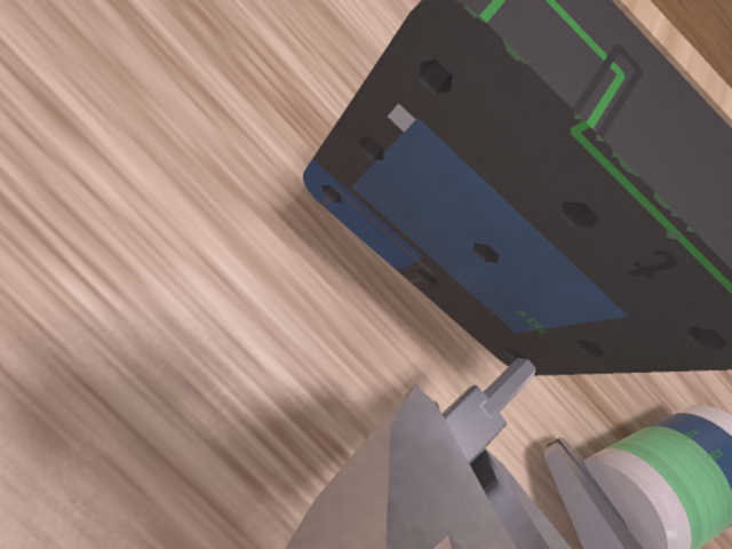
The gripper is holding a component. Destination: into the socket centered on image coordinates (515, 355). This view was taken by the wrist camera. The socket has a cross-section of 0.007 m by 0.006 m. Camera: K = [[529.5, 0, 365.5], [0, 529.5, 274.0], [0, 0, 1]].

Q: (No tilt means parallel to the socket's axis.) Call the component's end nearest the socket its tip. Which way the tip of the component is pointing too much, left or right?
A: It points too much to the right.
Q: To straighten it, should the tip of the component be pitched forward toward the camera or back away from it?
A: The tip should be pitched forward toward the camera.
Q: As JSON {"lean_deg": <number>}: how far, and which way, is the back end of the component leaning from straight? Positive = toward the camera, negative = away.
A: {"lean_deg": 17}
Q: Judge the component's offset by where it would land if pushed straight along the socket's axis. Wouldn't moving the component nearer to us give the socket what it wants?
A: No
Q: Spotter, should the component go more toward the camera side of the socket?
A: No
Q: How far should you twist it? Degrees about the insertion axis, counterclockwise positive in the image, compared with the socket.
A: -10
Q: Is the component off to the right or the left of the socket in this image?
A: The right
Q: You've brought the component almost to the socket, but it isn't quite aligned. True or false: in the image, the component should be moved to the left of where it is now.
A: True
